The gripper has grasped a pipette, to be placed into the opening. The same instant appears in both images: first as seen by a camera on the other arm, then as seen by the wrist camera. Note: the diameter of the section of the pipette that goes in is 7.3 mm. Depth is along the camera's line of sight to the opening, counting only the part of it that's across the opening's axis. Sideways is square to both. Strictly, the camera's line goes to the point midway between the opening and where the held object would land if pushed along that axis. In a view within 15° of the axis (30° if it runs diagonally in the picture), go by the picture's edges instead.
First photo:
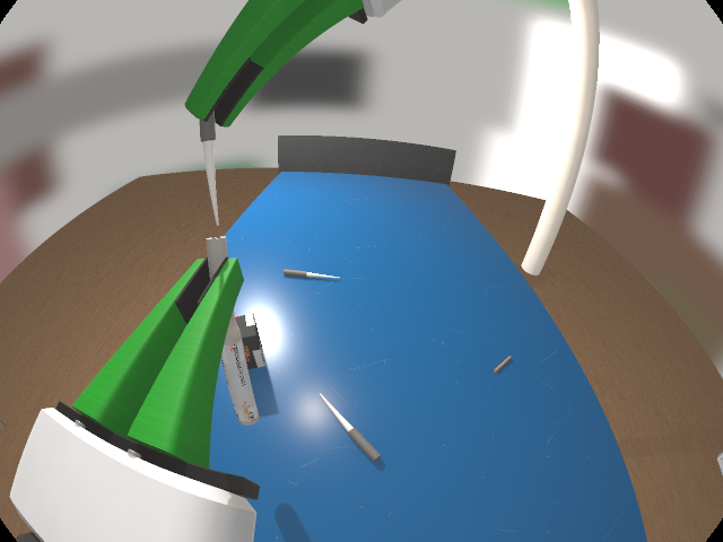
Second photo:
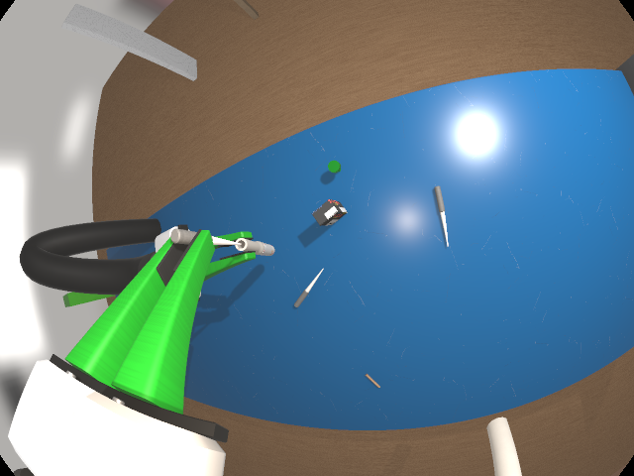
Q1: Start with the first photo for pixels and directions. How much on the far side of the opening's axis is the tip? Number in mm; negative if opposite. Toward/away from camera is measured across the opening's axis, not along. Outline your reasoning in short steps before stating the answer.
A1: The first photo: tip at (218,225), opening at (216,237)
The second photo: tip at (240,244), opening at (241,244)
Let g be the gap along the axis, d the offset away from the first photo's camera, and s the offset to the right in the first photo
s ≈ 1.6 mm
In the first photo it looks 7.5 mm out along the axis: 1.0 g + 0.08 d = 7.5
In the second photo it looks 0.0 mm across the axis (down is positive): -0.8 d + 0.6 s = 0.0
Solving: g = 7.4 mm, d = 1.2 mm
Answer: 1.2
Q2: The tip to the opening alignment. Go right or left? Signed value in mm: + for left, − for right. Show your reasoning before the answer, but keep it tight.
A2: Tip at (218,225), opening at (216,237)
Gap along the axis ≈ 7.4 mm
Pushed straight in, it lands at (218,237)
Its miss has a component of 2.6 px right
Scale that way ≈ 1.57 px/mm
Offset = 2.6 / 1.57 = 1.7 mm
Answer: 1.7
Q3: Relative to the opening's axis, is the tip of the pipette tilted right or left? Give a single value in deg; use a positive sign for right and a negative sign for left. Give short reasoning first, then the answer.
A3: Tip at (218,225)
50 mm back along its center line: (208,144)
If it were straight, that would be at (217,145)
The difference has a component of 9.3 px left
At about 1.6 px/mm, that's 9.3 / 1.6 = 5.8 mm
Its rear end leans asin(5.8 / 50) = 7° that way, so its tip points right
Answer: 7
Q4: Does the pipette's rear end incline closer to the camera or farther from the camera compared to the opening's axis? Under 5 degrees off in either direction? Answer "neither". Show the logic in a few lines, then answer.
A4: If it were straight, the pipette would be seen about 88° from end-on
It's seen about 80° from end-on
Its rear end leans 88 - 80 = 8° closer to the camera, so its tip points farther from the camera
Answer: closer
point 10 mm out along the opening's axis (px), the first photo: (215,221)
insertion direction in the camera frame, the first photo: [0.00, 0.98, 0.22]
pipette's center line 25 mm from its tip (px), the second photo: (226,242)
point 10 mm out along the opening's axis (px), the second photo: (237,243)
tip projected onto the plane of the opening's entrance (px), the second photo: (243,244)
